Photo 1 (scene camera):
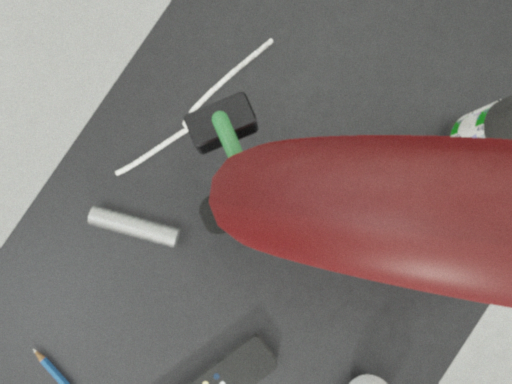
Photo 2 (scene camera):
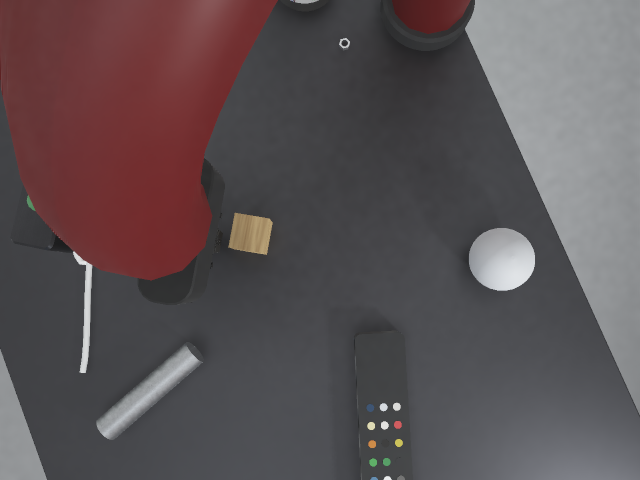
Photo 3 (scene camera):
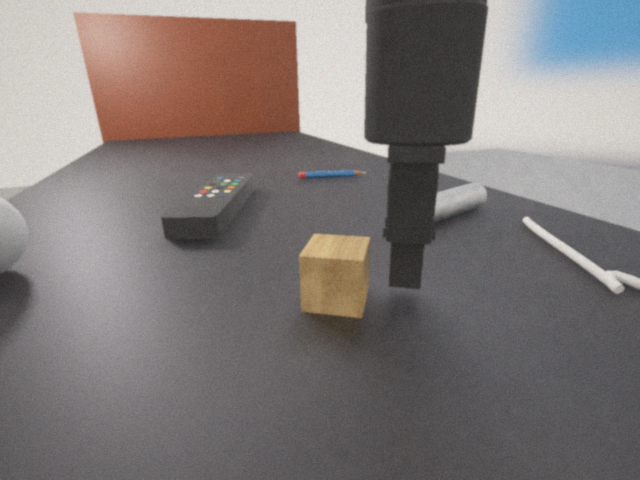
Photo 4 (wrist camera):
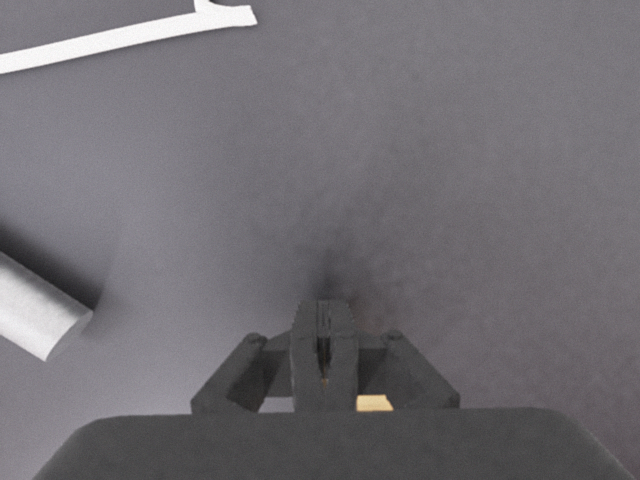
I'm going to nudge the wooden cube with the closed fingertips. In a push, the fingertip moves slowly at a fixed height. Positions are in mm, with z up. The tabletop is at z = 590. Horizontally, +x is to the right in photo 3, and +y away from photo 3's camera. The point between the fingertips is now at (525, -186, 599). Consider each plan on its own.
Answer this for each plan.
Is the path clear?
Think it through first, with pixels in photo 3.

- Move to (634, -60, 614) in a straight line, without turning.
Path of the gripper's tip: (404, 279) to (502, 193)
Height above the table: 9 mm to 24 mm
Nothing is in the way.
Answer: Yes.

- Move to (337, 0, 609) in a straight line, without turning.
Path of the gripper's tip: (404, 279) to (181, 189)
Height above the table: 9 mm to 19 mm
After 15 mm, a finger hits the wooden cube at (368, 273).
Answer: No.
